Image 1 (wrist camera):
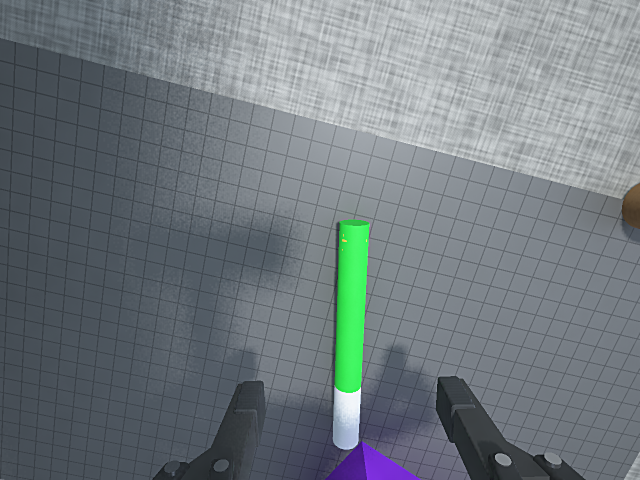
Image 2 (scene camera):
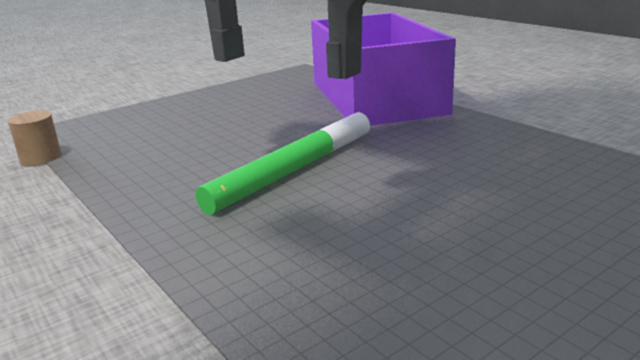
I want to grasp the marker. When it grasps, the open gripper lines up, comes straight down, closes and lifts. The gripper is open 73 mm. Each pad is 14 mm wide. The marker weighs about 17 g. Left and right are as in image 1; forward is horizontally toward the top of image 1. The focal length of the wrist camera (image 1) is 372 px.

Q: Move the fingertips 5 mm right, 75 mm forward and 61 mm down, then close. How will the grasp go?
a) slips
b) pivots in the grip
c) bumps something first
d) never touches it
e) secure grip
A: d

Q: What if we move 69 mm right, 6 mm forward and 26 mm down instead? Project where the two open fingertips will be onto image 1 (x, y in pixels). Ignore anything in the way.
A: [413, 350] and [562, 347]

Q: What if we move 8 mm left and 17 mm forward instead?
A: [245, 361] and [421, 357]

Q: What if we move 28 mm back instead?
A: [267, 451] and [431, 448]

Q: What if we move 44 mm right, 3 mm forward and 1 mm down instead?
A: [368, 389] and [540, 385]
